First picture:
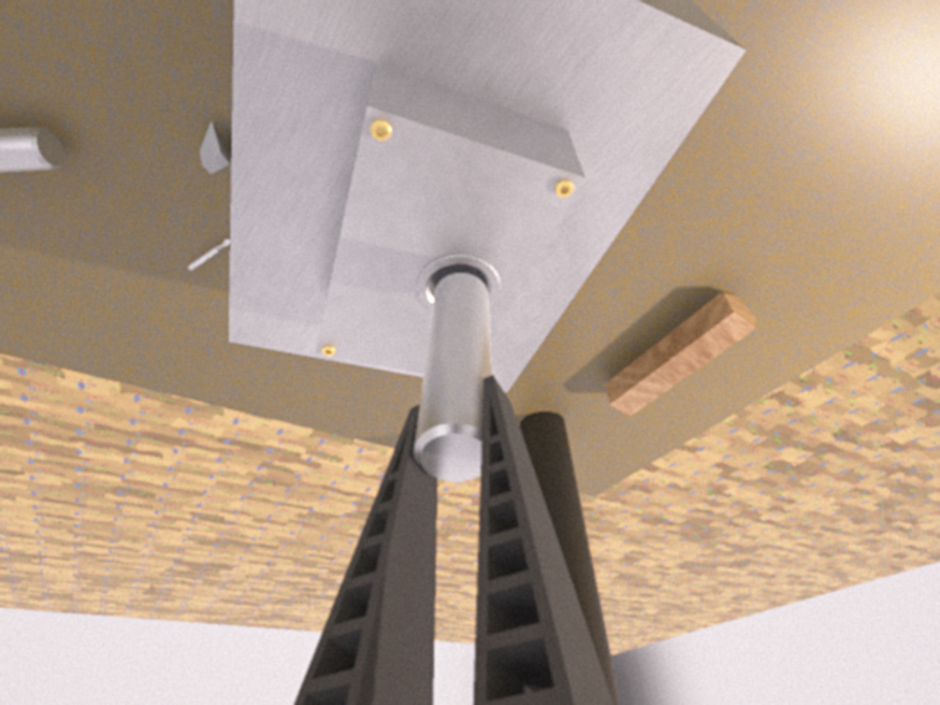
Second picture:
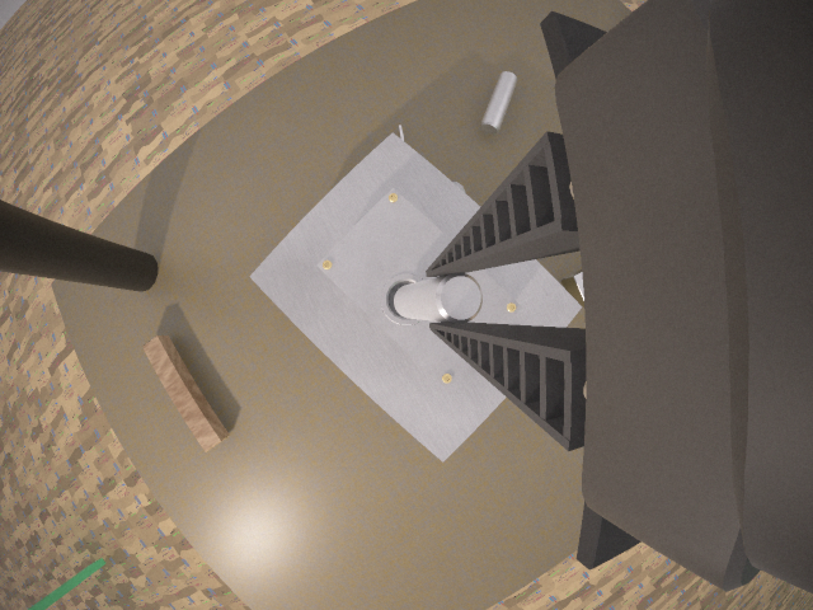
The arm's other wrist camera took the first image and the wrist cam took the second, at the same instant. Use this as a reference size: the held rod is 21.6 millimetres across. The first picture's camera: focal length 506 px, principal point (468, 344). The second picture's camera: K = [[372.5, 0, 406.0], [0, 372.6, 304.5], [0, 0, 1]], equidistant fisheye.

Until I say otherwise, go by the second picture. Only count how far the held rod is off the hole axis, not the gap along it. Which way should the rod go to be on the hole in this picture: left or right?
left
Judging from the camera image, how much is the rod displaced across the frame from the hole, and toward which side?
2.1 mm toward the right
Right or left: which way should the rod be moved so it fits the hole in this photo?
left
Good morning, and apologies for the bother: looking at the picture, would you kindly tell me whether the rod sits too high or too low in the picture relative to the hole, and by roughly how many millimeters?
Too low, by 1.9 mm
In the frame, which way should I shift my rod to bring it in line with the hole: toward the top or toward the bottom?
top
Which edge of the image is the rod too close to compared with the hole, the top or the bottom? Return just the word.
bottom
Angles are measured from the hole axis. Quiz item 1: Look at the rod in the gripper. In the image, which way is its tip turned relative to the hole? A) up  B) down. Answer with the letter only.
A
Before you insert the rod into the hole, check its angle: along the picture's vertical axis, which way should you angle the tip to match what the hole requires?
Down
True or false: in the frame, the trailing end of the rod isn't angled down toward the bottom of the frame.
False
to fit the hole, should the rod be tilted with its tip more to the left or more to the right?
right
